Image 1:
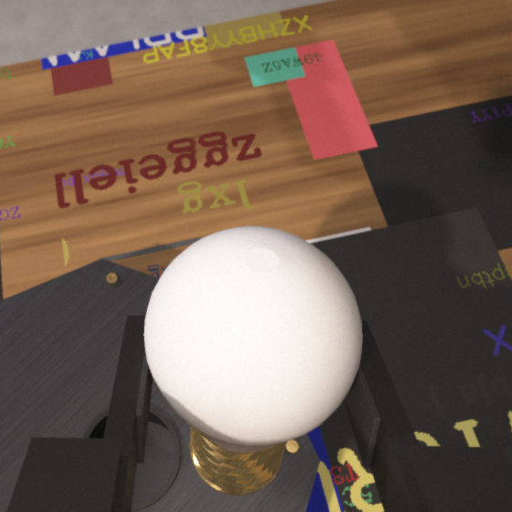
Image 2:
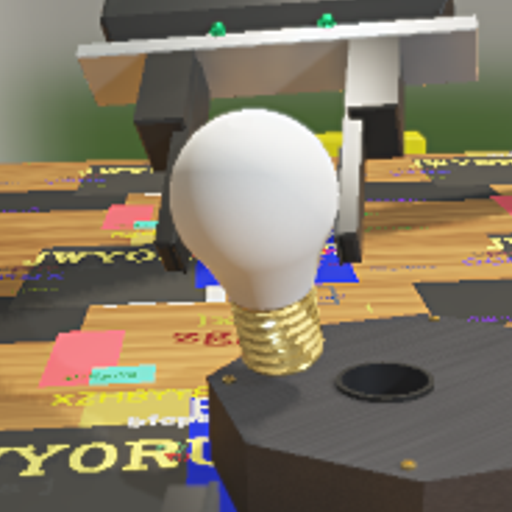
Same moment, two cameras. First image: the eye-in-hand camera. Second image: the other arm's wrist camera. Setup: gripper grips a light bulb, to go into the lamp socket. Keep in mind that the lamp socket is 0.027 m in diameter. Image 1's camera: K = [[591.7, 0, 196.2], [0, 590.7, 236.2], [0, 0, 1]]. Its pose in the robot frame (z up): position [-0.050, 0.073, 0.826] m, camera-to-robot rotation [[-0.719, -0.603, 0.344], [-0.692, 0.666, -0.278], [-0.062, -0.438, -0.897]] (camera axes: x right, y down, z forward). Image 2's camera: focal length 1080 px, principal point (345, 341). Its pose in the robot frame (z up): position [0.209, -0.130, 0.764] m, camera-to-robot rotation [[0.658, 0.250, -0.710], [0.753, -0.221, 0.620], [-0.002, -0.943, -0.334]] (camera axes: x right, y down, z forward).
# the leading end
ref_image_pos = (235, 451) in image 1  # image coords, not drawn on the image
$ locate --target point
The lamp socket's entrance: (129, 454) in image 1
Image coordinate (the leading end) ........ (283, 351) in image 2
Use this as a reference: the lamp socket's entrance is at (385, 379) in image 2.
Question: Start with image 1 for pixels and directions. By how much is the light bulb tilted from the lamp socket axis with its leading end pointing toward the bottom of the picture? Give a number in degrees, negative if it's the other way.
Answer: +20
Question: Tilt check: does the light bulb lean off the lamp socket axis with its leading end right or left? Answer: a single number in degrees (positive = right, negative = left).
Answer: -4
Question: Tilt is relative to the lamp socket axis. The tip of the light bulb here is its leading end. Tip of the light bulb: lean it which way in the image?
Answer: Right
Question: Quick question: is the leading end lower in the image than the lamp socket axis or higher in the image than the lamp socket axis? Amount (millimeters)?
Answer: 0.2 mm lower
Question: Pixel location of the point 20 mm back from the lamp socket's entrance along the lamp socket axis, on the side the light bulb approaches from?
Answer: (116, 446)
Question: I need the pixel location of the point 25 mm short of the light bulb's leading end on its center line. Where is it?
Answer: (241, 405)
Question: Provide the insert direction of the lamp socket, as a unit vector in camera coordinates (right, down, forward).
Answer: [0.06, 0.44, 0.90]
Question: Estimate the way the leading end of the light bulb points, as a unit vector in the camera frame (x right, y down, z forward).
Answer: [-0.02, 0.72, 0.69]
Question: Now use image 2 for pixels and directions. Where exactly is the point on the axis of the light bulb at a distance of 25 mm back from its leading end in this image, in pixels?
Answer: (270, 285)
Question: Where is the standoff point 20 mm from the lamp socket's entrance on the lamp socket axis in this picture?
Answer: (385, 316)
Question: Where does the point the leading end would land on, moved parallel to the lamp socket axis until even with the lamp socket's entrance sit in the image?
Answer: (283, 375)
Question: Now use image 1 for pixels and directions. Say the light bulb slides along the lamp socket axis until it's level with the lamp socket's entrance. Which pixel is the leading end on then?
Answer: (235, 454)
